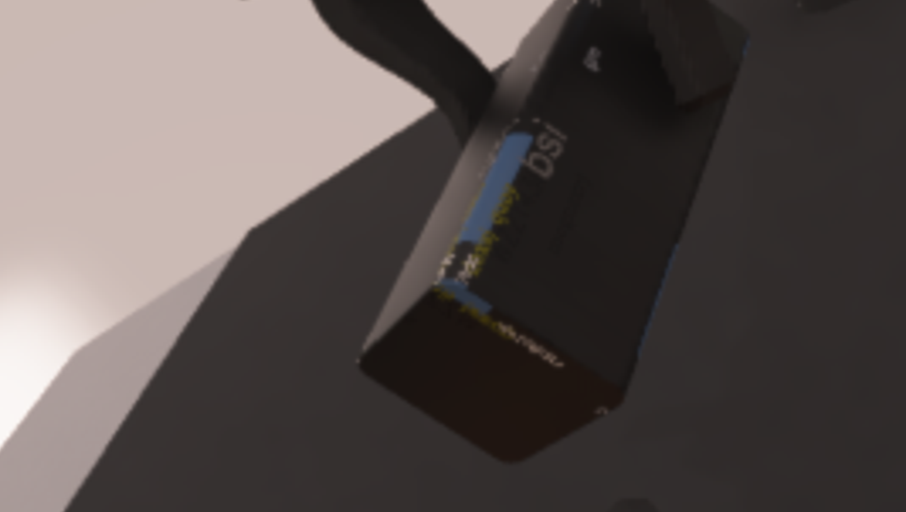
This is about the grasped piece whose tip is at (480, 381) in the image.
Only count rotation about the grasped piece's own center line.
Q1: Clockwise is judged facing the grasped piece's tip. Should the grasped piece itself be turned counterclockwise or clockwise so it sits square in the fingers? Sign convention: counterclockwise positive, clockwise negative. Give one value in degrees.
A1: -19.1
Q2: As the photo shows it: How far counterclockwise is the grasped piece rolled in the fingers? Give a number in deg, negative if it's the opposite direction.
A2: 19.1
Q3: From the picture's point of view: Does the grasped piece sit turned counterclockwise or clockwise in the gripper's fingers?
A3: counterclockwise
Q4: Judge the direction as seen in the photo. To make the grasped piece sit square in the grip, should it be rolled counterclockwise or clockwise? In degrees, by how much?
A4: 19.1 deg clockwise
